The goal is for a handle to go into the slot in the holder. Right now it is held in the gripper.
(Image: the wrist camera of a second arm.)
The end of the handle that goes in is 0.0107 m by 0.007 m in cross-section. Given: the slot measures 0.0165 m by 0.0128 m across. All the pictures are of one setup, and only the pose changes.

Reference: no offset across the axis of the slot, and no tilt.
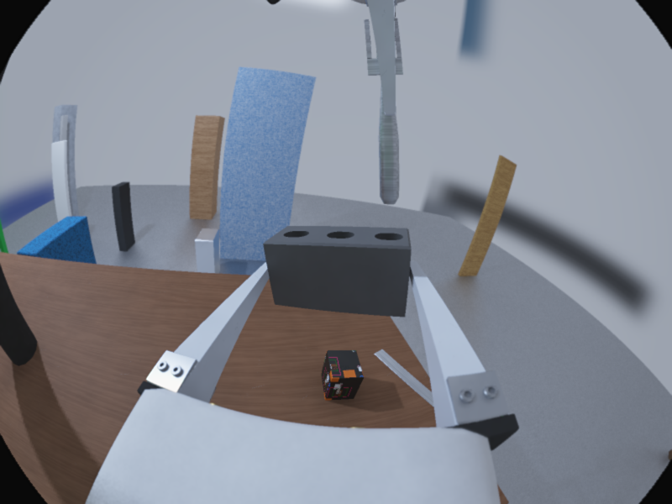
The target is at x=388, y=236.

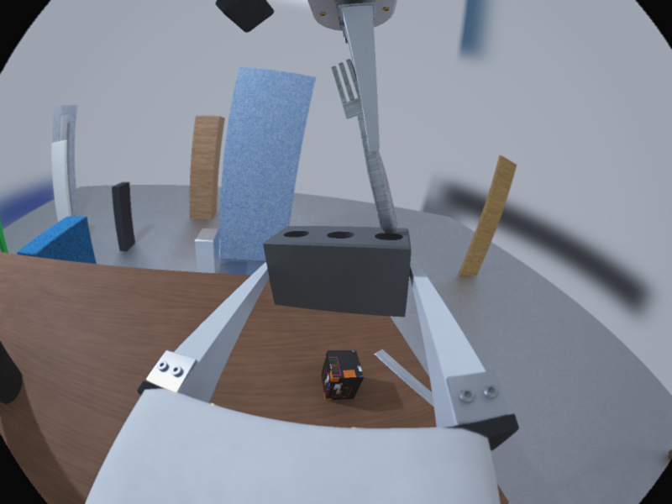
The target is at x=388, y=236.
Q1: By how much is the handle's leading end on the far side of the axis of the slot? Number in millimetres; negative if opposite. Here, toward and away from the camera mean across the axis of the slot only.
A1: 5.4
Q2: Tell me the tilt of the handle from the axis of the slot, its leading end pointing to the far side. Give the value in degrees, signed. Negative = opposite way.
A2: -5

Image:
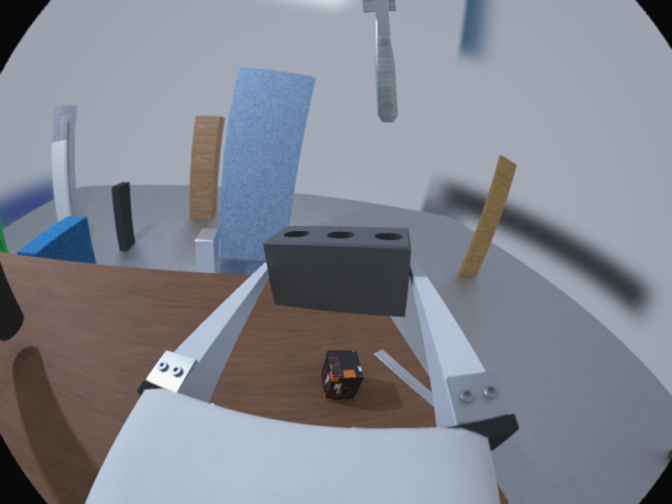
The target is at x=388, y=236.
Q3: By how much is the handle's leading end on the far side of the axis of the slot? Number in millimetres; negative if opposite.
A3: 0.5
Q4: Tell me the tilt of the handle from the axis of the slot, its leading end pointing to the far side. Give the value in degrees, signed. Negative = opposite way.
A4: 0

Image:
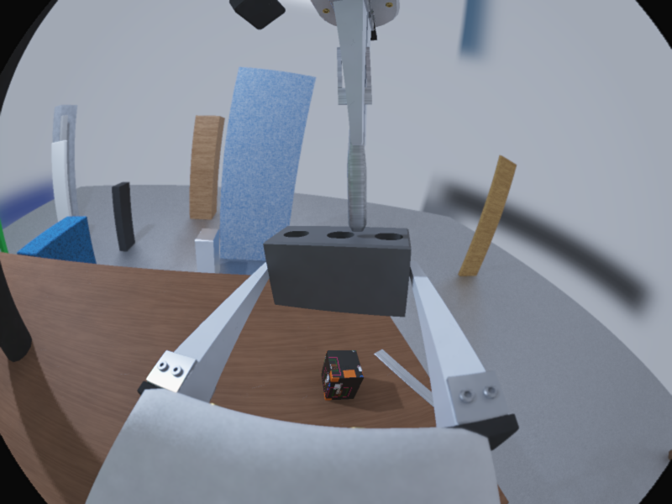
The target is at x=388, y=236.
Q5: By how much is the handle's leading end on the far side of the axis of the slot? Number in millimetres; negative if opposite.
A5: 0.6
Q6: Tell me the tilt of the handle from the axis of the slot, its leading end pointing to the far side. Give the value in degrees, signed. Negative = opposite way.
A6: -3

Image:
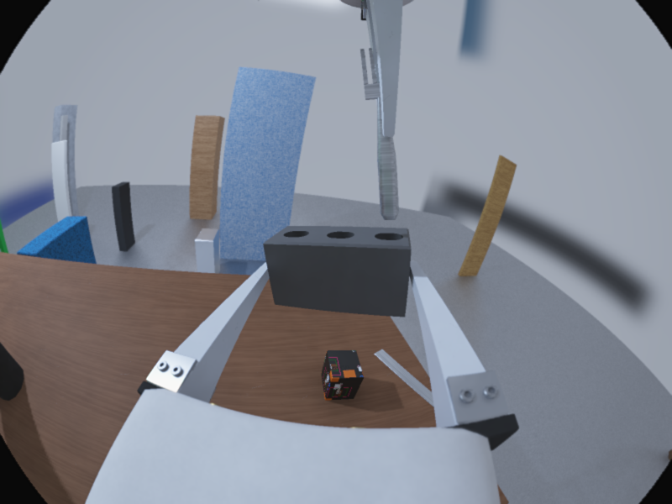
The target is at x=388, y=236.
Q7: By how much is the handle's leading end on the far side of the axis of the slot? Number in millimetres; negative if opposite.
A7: 1.6
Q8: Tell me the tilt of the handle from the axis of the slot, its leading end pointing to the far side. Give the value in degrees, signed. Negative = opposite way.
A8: -9
